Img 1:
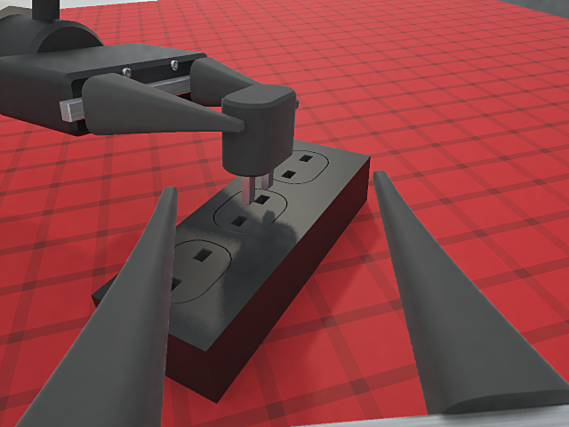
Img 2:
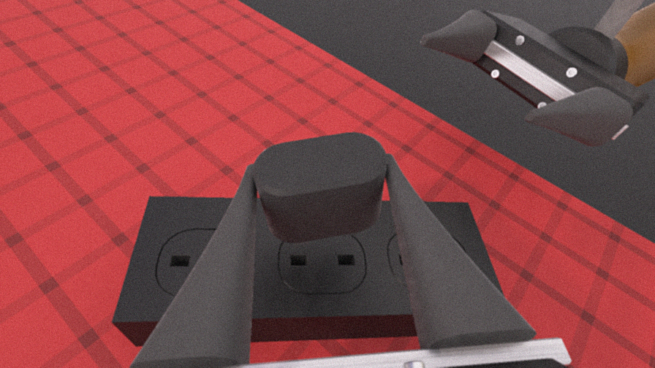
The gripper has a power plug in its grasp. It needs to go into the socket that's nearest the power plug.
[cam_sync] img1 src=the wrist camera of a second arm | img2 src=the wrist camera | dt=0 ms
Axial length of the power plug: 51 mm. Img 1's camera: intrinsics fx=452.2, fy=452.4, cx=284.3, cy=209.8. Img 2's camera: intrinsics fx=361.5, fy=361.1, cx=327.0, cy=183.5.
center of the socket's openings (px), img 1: x=250, y=209
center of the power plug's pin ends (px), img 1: x=258, y=194
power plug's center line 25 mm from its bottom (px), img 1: x=259, y=148
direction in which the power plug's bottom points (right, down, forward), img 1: [-0.05, 0.89, 0.45]
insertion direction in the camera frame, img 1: [0.03, 0.82, 0.57]
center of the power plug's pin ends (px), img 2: x=325, y=236
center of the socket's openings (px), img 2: x=322, y=259
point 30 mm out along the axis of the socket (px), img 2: x=331, y=224
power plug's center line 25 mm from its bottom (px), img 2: x=323, y=204
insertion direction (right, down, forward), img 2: [-0.13, 0.63, 0.77]
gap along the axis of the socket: 11 mm
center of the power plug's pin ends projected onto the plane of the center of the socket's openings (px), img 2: x=322, y=248
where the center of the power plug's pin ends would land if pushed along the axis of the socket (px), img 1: x=259, y=212
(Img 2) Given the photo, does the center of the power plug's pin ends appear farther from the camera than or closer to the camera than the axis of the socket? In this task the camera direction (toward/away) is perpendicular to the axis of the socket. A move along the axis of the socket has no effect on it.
farther
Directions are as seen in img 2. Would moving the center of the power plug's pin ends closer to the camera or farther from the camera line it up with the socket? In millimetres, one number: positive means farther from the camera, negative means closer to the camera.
-6
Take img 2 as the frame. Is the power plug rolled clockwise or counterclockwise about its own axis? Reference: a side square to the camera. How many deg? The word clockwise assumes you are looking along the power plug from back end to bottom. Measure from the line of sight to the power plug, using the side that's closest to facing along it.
7° counterclockwise
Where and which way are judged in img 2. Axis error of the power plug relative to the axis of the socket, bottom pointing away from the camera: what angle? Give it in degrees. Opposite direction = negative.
+2
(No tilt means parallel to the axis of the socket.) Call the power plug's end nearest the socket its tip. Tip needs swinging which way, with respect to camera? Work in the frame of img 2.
Toward the camera.
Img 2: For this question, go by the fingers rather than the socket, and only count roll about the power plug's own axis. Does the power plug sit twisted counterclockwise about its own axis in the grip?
yes
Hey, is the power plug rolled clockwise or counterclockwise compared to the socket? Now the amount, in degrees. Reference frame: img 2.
7° counterclockwise
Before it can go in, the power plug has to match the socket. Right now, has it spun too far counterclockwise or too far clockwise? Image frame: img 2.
counterclockwise
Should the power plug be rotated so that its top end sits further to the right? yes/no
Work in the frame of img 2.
yes
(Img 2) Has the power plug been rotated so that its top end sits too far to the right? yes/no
no
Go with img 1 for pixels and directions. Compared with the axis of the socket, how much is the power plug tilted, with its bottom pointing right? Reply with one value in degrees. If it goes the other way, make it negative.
-6
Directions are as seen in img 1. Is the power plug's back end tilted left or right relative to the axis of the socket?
right
